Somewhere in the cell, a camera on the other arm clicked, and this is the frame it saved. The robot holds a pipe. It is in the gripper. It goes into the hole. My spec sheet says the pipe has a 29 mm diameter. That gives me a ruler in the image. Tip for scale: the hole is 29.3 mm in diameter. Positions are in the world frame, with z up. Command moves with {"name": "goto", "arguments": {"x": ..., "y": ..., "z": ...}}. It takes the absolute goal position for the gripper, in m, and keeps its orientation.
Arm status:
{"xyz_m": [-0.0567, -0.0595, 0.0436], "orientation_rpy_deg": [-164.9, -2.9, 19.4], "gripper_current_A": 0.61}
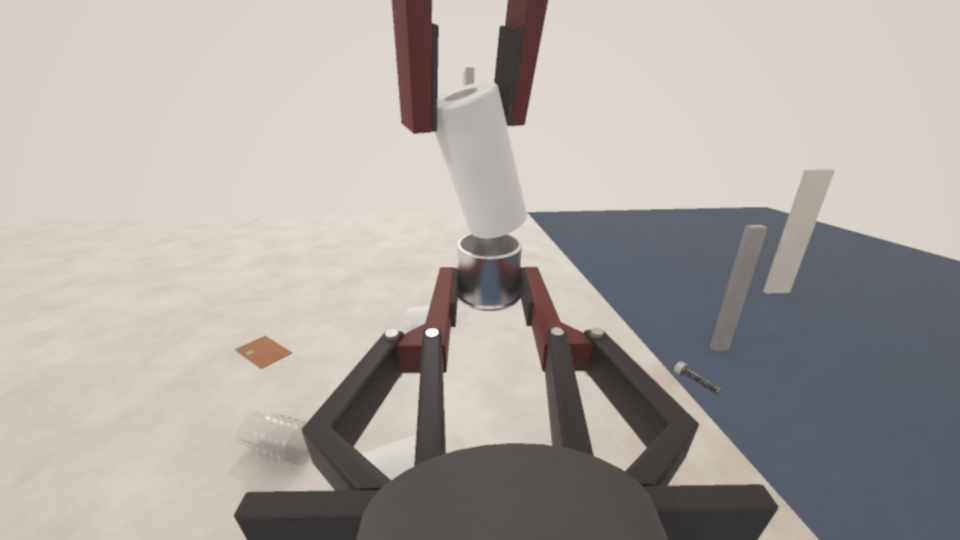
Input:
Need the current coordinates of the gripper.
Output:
[-0.0567, -0.0595, 0.0436]
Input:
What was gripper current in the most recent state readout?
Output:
0.61 A
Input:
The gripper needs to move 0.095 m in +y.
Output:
{"name": "goto", "arguments": {"x": -0.0567, "y": 0.0355, "z": 0.0436}}
